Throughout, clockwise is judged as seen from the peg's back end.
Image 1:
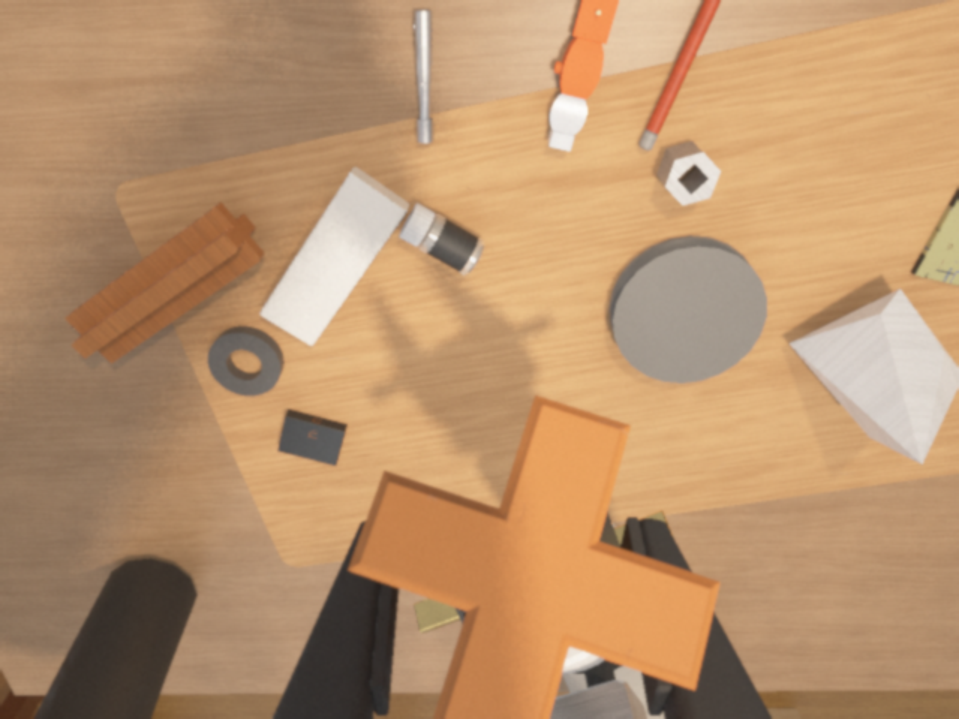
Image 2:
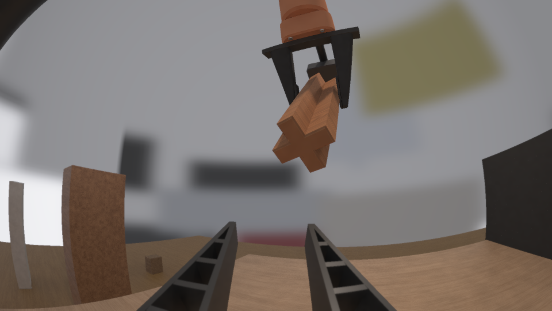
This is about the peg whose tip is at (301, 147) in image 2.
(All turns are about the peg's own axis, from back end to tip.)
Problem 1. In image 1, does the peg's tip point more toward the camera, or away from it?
away

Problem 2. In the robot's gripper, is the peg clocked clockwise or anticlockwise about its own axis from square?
clockwise

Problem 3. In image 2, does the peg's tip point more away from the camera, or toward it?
toward
